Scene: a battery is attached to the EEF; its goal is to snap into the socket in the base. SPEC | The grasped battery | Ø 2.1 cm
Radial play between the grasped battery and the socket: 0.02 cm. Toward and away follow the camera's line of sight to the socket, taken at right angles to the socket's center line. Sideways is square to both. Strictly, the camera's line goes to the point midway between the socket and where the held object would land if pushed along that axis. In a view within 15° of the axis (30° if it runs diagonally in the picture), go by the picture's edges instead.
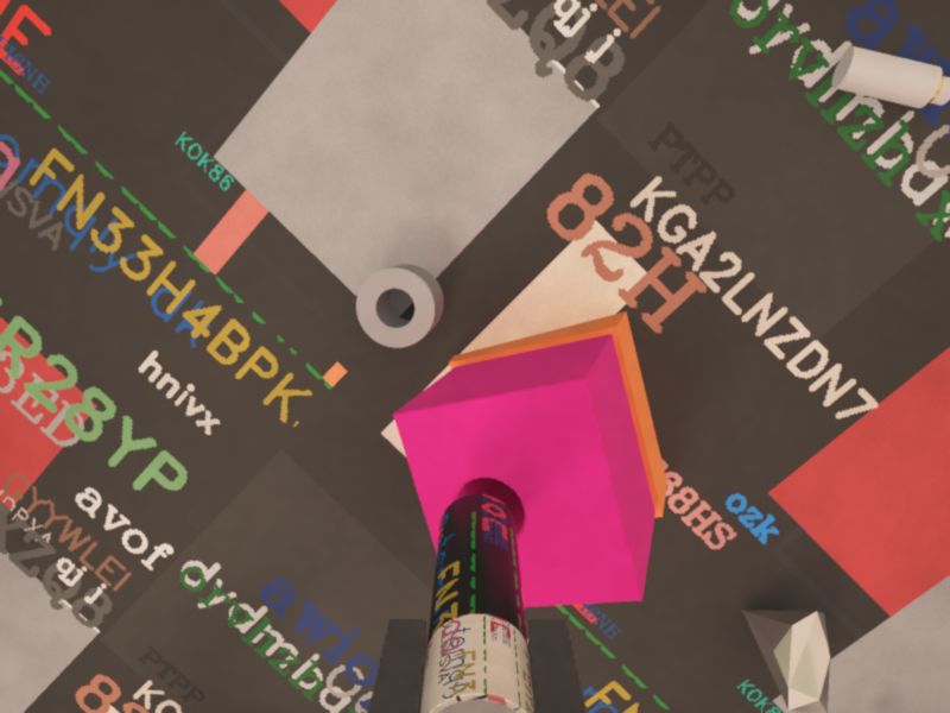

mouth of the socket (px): (488,512)
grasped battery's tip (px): (477,527)
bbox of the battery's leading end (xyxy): [439, 493, 515, 560]
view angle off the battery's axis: 31.5 deg
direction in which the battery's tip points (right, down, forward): [0.00, -0.31, 0.95]
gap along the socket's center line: 13.3 mm
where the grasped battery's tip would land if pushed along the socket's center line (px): (491,505)
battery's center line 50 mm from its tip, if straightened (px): (401,645)
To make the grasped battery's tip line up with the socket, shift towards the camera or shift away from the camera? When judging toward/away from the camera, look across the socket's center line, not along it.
away
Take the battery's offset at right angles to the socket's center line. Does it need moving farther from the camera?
Yes.
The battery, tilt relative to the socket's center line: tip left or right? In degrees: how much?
left, 16.9 deg
